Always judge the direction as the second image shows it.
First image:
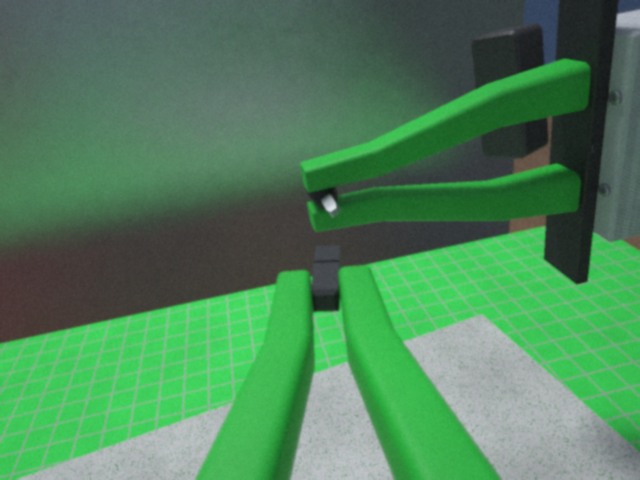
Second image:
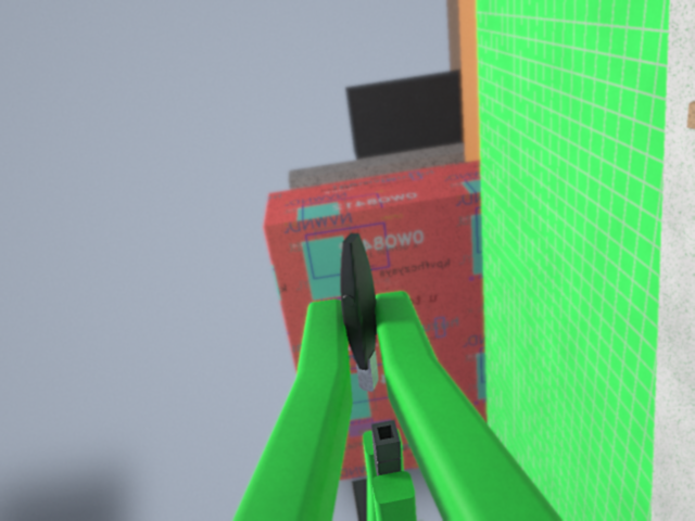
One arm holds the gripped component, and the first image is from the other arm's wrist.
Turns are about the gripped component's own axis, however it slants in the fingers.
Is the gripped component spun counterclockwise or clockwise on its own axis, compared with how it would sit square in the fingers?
clockwise
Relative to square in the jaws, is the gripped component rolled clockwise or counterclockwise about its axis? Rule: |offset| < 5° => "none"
clockwise
